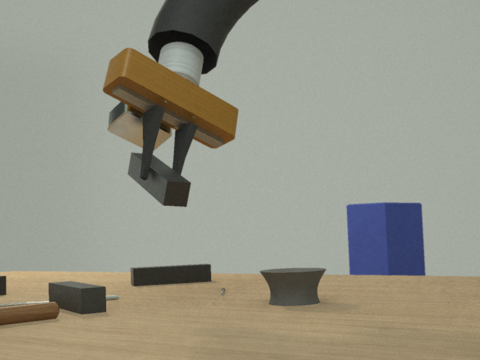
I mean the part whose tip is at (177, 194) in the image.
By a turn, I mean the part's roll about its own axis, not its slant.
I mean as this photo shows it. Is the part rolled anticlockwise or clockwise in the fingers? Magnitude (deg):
19.5 degrees anticlockwise
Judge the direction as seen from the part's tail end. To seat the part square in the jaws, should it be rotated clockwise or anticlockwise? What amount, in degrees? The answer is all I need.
19.5 degrees anticlockwise
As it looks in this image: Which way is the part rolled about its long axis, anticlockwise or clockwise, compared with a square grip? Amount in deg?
19.5 degrees anticlockwise
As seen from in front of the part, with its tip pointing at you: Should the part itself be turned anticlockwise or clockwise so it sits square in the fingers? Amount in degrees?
19.5 degrees clockwise
